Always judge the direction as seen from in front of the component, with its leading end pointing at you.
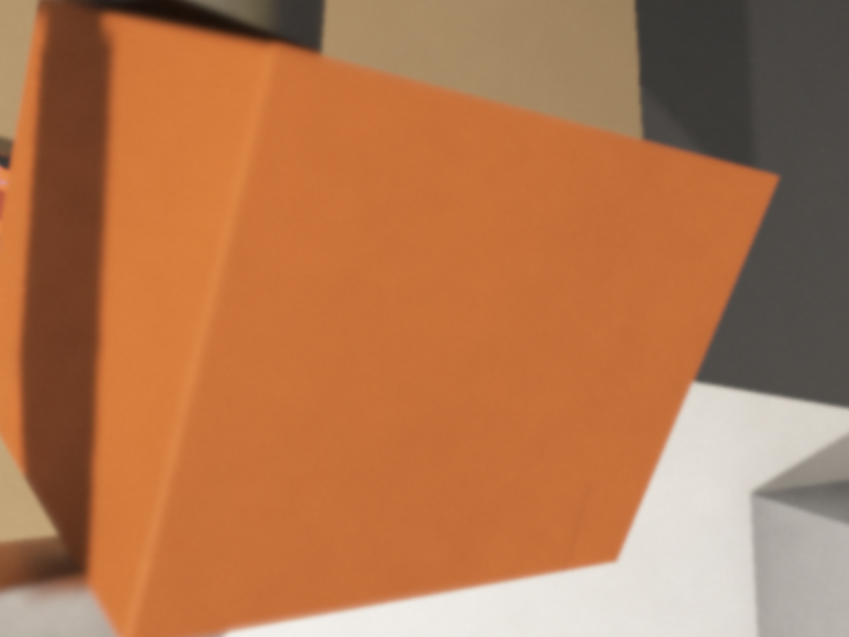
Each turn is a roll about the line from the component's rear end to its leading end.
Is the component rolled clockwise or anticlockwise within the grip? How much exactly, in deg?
Anticlockwise, 17.4°

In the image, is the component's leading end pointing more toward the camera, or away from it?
Away
